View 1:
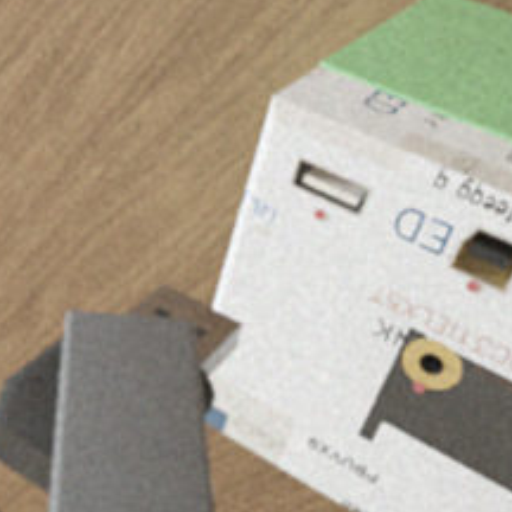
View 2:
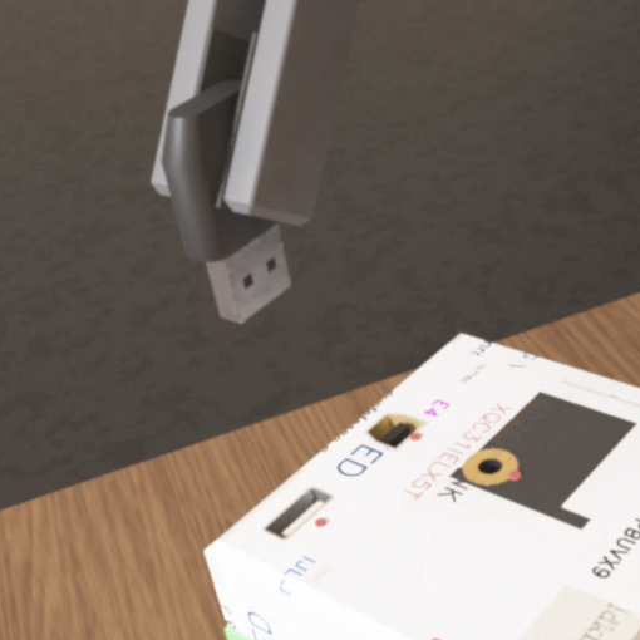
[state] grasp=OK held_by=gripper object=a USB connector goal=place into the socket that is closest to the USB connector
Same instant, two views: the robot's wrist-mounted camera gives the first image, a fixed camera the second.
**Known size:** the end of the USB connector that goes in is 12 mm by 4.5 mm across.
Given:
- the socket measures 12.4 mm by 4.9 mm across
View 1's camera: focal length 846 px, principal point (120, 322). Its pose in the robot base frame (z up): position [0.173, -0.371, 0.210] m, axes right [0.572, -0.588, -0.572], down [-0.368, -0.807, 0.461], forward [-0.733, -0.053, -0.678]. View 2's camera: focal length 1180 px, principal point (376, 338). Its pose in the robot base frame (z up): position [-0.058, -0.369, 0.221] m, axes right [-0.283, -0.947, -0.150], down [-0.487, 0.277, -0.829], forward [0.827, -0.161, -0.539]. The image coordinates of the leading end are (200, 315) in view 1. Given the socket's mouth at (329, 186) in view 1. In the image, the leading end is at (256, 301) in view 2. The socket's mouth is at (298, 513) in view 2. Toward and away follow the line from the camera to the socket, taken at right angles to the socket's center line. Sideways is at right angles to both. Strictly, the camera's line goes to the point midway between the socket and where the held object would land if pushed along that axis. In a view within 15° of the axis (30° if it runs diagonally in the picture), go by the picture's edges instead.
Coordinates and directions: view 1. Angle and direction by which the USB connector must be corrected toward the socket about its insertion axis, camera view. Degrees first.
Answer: 2.5° clockwise
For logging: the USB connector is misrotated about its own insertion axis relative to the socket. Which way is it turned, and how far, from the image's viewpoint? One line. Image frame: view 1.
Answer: counterclockwise 2.5 degrees
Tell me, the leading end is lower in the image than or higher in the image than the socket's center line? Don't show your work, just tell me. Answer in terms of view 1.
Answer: Lower
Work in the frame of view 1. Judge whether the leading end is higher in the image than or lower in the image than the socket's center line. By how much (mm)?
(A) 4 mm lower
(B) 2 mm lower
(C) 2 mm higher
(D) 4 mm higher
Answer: B
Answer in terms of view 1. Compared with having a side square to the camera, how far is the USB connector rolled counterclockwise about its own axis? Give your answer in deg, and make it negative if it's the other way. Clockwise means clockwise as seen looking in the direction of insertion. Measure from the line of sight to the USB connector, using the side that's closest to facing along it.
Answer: 27.7
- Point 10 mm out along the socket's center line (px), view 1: (303, 209)
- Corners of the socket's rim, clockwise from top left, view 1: (300, 158), (369, 189), (359, 215), (291, 184)
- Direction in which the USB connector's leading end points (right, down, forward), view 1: [0.57, -0.46, 0.68]
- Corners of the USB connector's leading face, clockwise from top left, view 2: (219, 318), (271, 280), (292, 286), (241, 324)
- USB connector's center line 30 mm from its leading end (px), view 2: (212, 120)
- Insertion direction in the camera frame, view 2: [0.15, 0.83, 0.54]
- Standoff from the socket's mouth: 43 mm
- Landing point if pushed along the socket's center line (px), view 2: (307, 510)
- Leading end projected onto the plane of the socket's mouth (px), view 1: (334, 195)
